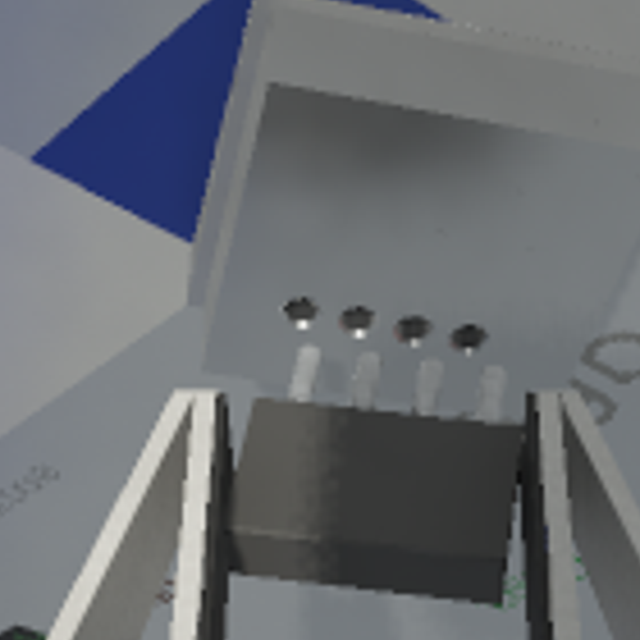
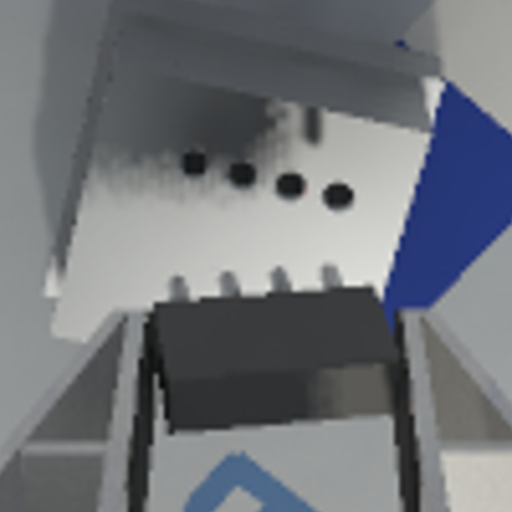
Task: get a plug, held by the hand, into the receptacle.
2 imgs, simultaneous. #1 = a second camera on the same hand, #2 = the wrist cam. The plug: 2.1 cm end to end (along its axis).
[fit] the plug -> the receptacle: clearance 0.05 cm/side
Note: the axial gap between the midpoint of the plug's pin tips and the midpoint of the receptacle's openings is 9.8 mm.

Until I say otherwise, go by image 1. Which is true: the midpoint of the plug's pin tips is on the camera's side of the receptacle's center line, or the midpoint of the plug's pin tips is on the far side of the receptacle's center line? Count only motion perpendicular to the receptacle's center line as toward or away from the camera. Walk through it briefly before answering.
Image 1: leading end at (401, 363), receptacle at (385, 326)
Image 2: leading end at (253, 277), receptacle at (266, 181)
Let g be the gap along the axis, d the offset away from image 1's camera, and s the offset to the right in image 1
s ≈ 1.3 mm
In image 1 it looks 3.1 mm out along the axis: 0.71 g + 0.7 d = 3.1
In image 2 it looks 9.6 mm out along the axis: 0.49 g - 0.87 d + 0.05 s = 9.6
Solving: g = 9.8 mm, d = -5.5 mm
Answer: Camera's side
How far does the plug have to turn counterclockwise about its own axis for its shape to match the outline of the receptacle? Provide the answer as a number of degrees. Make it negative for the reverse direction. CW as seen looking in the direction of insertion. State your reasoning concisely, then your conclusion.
Across its leading end, its midline runs from (300, 352) to (504, 374)
Matched to the receptacle, that would run from (302, 336) to (500, 390)
So it's rolled about 14° counterclockwise
Answer: -14
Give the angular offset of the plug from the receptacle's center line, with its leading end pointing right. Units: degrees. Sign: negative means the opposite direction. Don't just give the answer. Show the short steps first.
Leading end at (401, 363)
20 mm back along its center line: (365, 556)
If it were straight, that would be at (407, 556)
The difference has a component of 42.2 px left
At about 13.22 px/mm, that's 42.2 / 13.22 = 3.2 mm
Its rear end leans asin(3.2 / 20) = 9° that way, so its leading end points right
Answer: 9
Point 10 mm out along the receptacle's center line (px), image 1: (387, 410)
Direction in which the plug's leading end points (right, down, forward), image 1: [0.14, -0.78, 0.61]
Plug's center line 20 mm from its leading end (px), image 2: (283, 391)
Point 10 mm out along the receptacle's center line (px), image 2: (264, 231)
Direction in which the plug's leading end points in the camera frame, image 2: [-0.14, -0.39, 0.91]
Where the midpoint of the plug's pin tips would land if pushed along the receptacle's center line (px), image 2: (255, 228)
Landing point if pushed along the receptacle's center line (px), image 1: (399, 280)
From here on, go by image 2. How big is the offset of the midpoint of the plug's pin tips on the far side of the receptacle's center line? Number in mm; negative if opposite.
5.5
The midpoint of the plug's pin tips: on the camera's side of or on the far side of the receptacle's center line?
Far side
